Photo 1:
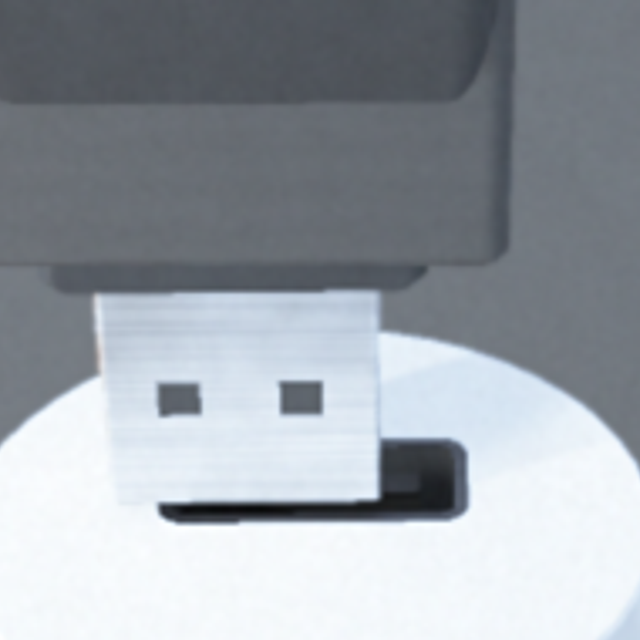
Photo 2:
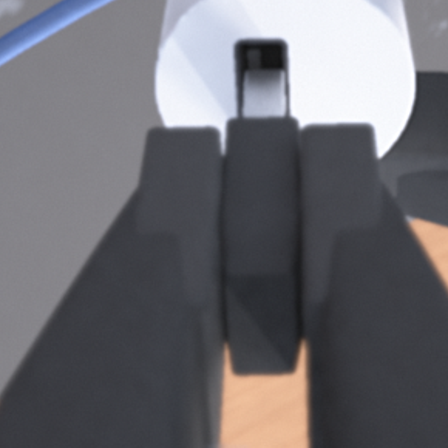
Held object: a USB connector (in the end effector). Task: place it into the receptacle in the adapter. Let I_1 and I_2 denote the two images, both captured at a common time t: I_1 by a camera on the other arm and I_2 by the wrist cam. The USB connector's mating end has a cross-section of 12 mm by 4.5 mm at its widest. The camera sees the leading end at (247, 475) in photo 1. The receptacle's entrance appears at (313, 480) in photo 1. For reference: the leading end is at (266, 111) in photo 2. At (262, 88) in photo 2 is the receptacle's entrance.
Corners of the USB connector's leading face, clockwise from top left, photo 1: (118, 447), (381, 444), (381, 503), (110, 506)
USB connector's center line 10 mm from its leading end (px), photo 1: (238, 286)
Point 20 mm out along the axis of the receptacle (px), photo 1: (300, 87)
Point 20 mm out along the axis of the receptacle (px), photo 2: (260, 195)
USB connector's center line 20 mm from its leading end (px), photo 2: (264, 220)
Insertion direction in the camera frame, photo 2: [-0.01, -0.48, 0.87]
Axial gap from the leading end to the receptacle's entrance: 1 mm
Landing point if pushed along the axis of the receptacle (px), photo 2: (266, 108)
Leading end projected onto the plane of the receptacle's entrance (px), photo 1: (248, 485)
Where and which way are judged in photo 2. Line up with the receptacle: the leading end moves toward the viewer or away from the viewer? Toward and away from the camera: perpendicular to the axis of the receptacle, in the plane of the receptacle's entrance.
Toward
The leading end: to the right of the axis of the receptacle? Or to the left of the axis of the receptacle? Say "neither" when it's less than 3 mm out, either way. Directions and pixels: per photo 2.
neither
